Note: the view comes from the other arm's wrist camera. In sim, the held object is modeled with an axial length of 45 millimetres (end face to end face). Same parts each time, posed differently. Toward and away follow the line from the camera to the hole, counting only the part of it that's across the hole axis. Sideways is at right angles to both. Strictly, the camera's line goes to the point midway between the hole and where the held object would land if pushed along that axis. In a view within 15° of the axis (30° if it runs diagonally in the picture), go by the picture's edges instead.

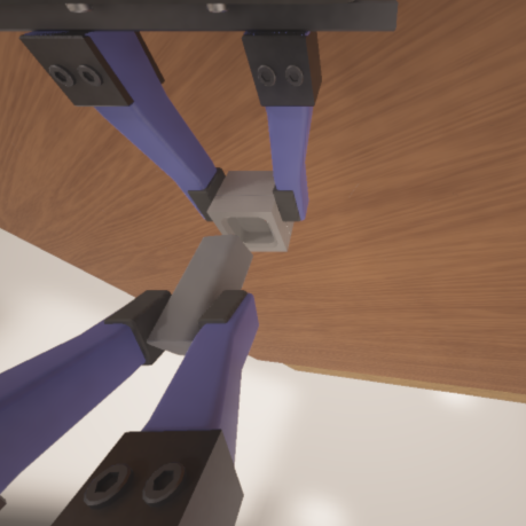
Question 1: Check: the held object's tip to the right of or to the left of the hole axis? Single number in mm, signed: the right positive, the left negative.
-6.4
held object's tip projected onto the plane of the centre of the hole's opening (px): (235, 232)

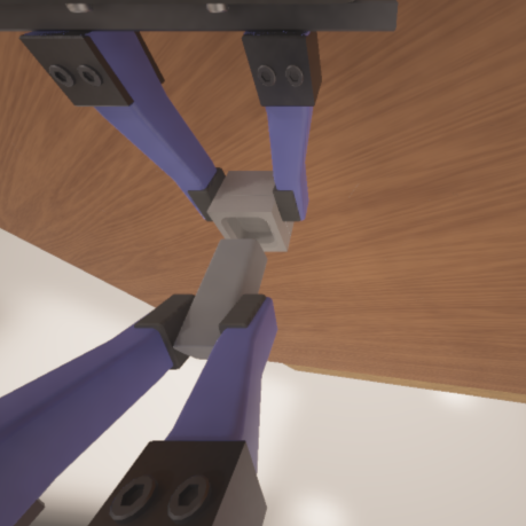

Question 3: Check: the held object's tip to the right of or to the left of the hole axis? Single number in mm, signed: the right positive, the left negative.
0.0

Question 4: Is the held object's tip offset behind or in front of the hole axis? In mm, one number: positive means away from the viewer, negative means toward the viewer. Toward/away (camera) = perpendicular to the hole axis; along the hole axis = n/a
0.0
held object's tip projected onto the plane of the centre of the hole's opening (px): (250, 233)

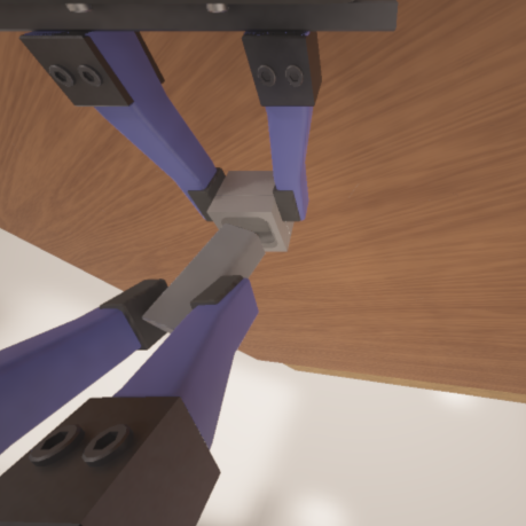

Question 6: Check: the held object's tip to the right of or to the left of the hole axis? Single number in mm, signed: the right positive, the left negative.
-1.2

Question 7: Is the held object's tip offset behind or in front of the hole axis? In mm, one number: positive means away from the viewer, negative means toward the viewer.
-2.0
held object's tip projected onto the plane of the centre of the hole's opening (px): (249, 230)

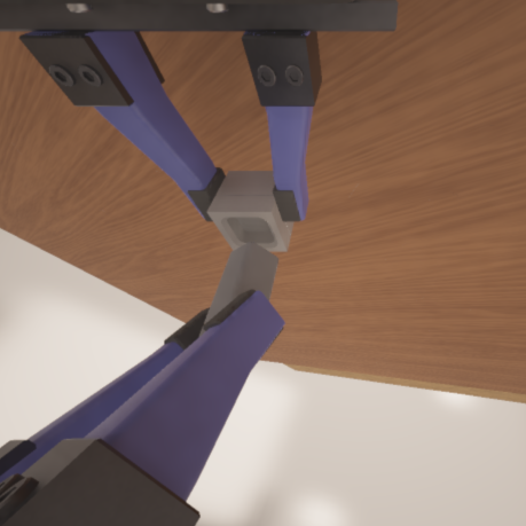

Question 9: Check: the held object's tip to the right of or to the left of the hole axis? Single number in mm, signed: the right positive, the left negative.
4.9

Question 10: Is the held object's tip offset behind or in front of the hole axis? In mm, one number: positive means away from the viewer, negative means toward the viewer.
2.7
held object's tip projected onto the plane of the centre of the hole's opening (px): (260, 240)

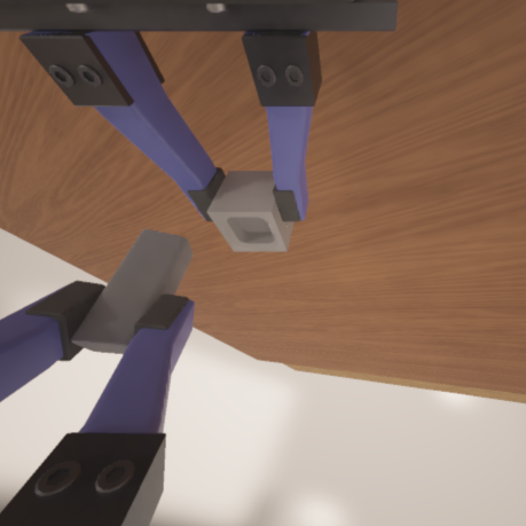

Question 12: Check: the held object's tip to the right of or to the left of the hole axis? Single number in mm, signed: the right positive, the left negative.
-27.3
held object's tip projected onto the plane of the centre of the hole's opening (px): (178, 228)

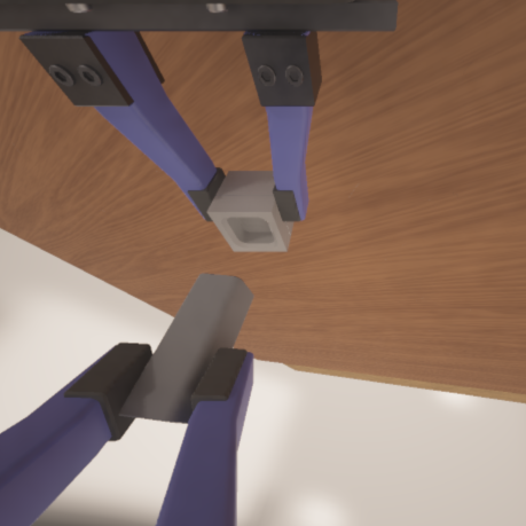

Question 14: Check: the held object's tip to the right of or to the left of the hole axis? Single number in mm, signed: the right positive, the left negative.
-1.4

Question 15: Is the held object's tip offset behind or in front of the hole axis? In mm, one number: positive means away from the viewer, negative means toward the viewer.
-2.0
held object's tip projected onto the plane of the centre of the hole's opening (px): (248, 230)

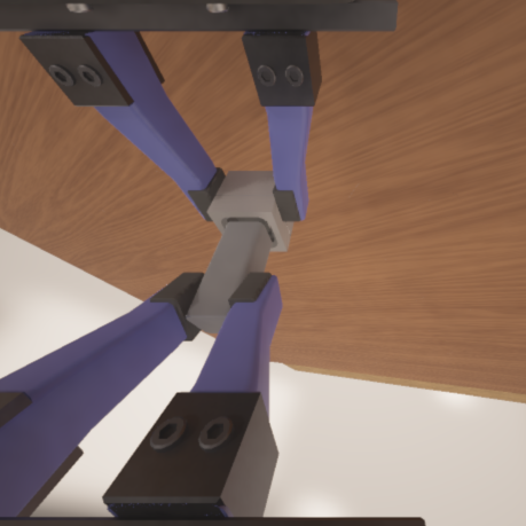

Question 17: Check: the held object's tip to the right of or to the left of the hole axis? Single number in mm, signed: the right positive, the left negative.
0.0

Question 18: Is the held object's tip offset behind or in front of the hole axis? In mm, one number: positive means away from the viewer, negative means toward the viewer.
-0.2
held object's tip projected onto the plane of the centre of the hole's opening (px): (251, 233)

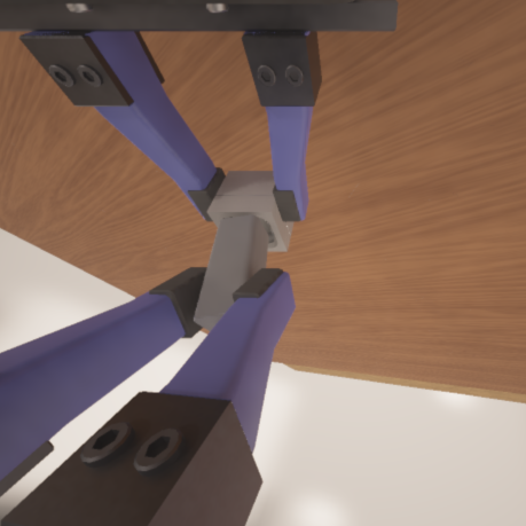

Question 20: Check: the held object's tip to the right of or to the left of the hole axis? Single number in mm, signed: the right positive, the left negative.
-2.7

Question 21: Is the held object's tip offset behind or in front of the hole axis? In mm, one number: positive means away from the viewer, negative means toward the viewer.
-4.5
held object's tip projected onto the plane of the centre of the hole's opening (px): (246, 226)
